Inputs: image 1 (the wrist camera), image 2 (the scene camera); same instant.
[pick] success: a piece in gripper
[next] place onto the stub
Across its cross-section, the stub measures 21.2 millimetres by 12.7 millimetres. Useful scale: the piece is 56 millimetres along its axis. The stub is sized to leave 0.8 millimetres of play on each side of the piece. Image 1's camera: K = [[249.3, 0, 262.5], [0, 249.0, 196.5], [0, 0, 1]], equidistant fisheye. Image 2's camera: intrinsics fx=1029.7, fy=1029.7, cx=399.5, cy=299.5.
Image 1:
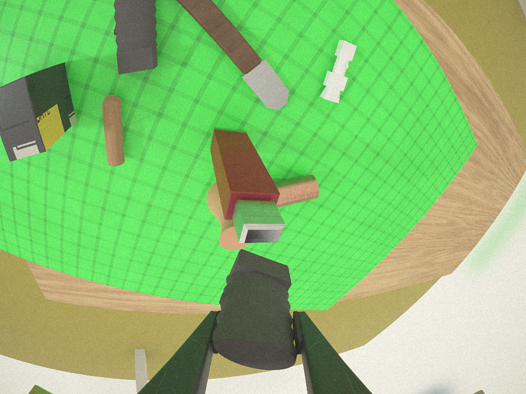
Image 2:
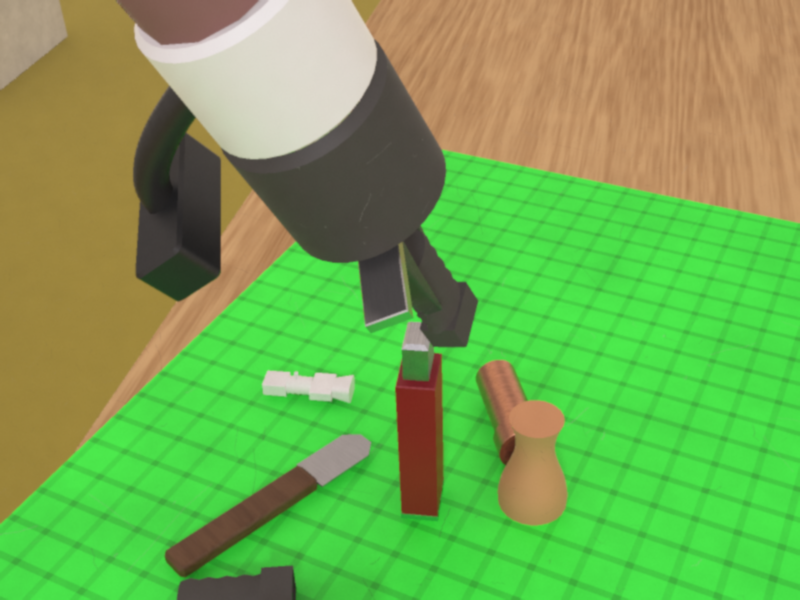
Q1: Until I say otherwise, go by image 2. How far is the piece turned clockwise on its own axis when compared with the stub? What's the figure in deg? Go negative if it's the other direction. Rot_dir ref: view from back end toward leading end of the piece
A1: +11
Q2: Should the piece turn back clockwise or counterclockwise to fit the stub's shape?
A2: counterclockwise
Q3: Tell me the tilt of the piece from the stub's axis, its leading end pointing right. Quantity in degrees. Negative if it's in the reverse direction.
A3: +22
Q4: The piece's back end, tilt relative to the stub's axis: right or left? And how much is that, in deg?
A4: left, 22°
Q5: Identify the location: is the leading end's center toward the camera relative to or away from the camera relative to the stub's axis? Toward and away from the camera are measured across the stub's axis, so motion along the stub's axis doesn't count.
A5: toward
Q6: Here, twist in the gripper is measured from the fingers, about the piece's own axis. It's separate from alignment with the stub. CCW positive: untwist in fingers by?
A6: +23°
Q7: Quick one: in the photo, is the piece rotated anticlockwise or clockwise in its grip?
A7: It's rotated clockwise in its grip.
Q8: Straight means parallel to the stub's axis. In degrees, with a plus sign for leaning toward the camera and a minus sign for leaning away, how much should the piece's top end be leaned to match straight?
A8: -18°
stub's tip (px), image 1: x=263, y=236
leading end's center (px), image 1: x=258, y=271
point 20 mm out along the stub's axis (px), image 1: x=275, y=268
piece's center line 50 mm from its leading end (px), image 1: x=256, y=342
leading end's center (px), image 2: x=455, y=323
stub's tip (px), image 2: x=417, y=333
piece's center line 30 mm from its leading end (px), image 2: x=431, y=289
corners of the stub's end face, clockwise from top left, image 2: x=411, y=321, x=429, y=322, x=424, y=344, x=406, y=343
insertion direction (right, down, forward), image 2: [0.04, 0.80, 0.59]
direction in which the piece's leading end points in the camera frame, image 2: [0.41, 0.53, 0.74]
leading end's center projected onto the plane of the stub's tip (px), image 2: x=455, y=335
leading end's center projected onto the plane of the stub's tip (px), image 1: x=255, y=260
